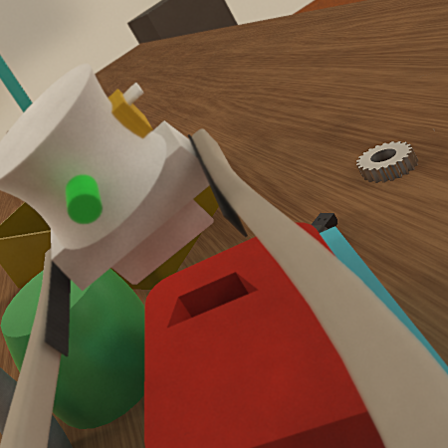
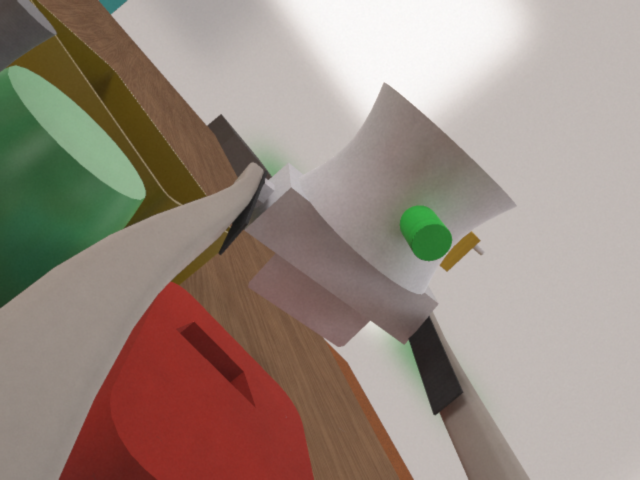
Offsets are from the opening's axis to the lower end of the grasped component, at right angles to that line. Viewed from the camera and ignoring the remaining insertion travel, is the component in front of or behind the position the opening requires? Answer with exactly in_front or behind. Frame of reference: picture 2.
in_front

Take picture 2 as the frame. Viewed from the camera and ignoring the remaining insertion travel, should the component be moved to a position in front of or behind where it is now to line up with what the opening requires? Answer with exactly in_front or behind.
behind

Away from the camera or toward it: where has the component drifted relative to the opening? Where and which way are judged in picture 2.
Toward it

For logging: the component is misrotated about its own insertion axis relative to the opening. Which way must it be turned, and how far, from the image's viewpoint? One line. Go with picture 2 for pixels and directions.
clockwise 6 degrees

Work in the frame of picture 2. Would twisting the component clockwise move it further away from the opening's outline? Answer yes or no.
No

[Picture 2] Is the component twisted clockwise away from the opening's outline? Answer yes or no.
No

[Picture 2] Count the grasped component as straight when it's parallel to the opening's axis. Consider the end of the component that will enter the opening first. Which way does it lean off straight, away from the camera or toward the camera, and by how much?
Away from the camera, 15°

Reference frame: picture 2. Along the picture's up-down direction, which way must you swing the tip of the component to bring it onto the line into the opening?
Upward

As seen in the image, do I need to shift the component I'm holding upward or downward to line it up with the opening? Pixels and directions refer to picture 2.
upward
